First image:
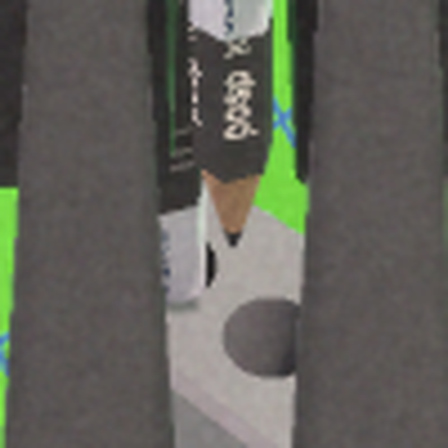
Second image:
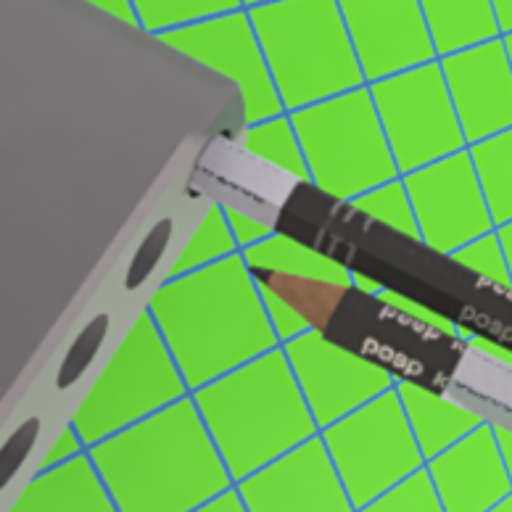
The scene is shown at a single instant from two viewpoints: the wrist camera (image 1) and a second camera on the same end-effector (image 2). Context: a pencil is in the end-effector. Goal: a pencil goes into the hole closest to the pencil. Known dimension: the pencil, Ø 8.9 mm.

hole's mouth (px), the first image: [271, 336]
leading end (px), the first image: [233, 245]
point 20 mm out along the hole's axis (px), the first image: [274, 196]
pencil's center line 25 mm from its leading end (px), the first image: [232, 59]
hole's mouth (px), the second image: [149, 253]
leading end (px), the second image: [249, 267]
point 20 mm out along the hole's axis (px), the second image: [288, 323]
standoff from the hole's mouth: 12 mm
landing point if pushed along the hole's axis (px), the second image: [163, 224]
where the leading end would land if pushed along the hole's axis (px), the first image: [232, 329]
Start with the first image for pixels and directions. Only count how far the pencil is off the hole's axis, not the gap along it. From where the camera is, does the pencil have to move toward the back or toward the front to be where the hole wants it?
front
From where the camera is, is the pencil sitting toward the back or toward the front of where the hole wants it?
back
